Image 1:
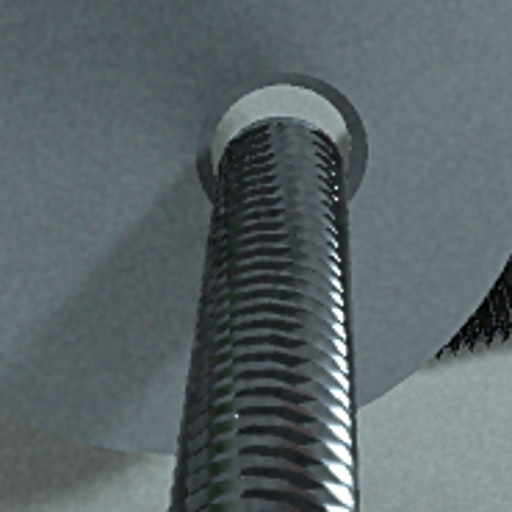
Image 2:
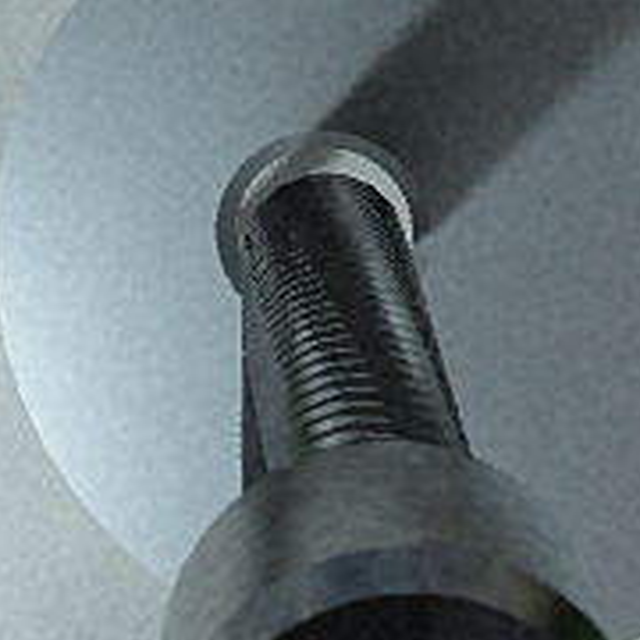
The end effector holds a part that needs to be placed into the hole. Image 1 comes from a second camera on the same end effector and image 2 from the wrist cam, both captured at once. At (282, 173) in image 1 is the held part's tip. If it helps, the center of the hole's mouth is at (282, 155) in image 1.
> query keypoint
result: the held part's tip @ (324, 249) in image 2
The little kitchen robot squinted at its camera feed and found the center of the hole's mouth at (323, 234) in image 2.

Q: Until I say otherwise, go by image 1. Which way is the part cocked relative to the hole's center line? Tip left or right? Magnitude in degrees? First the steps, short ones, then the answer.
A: Tip at (282, 173)
50 mm back along its center line: (269, 415)
If it were straight, that would be at (335, 369)
The difference has a component of 76.2 px left
At about 11.08 px/mm, that's 76.2 / 11.08 = 6.9 mm
Its rear end leans asin(6.9 / 50) = 8° that way, so its tip points right
Final answer: Right, 8 degrees
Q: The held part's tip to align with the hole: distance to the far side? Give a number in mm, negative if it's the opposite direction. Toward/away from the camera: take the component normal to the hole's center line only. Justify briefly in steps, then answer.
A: Image 1: tip at (282, 173), hole at (282, 155)
Image 2: tip at (324, 249), hole at (323, 234)
Let g be the gap along the axis, d the offset away from image 1's camera, and s the offset to the right in image 1
s ≈ -0.6 mm
In image 1 it looks 2.1 mm out along the axis: 0.35 g + 0.94 d = 2.1
In image 2 it looks 1.4 mm out along the axis: 0.36 g - 0.83 d + 0.42 s = 1.4
Solving: g = 5.2 mm, d = 0.3 mm
Final answer: -0.3
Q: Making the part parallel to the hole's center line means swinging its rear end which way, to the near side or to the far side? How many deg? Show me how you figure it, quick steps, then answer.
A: Tip at (282, 173)
50 mm back along its center line: (269, 415)
If it were straight, that would be at (335, 369)
The difference has a component of 30.4 px to the far side
At about 9.97 px/mm, that's 30.4 / 9.97 = 3.0 mm
Its rear end leans asin(3.0 / 50) = 3° that way, so its tip points to the near side
Final answer: Near side, 3 degrees
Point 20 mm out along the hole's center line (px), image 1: (299, 216)
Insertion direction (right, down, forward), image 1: [-0.07, -0.27, 0.96]
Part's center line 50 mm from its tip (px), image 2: (352, 442)
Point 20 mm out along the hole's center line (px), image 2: (306, 315)
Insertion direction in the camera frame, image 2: [0.05, -0.19, 0.98]
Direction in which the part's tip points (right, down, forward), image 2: [-0.07, -0.10, 0.99]
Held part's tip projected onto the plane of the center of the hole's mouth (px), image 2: (328, 230)
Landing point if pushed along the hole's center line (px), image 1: (278, 158)
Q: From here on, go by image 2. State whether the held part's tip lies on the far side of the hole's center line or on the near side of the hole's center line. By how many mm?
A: Near side, 0.5 mm
